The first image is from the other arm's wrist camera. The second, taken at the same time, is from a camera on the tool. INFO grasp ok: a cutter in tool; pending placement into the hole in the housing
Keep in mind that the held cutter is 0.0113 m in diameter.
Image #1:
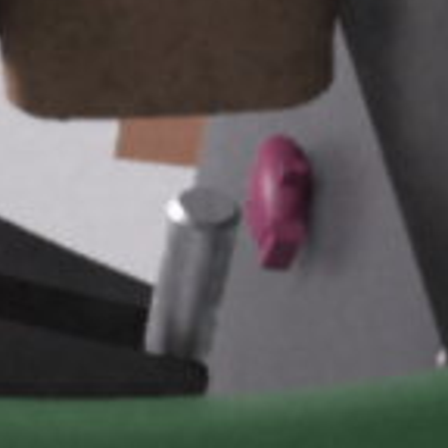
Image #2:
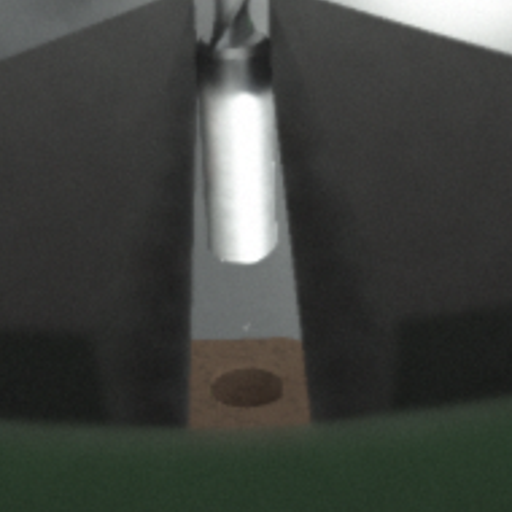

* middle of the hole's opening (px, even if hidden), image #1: (197, 47)
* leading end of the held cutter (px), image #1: (206, 204)
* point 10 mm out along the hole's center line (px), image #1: (200, 107)
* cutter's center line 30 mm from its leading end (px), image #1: (179, 335)
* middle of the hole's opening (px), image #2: (247, 383)
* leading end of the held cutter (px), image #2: (241, 247)
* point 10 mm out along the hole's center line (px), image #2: (245, 339)
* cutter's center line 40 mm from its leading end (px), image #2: (232, 22)
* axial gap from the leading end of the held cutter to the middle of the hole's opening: 28.2 mm
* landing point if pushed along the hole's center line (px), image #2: (247, 382)
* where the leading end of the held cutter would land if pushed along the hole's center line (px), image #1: (200, 47)
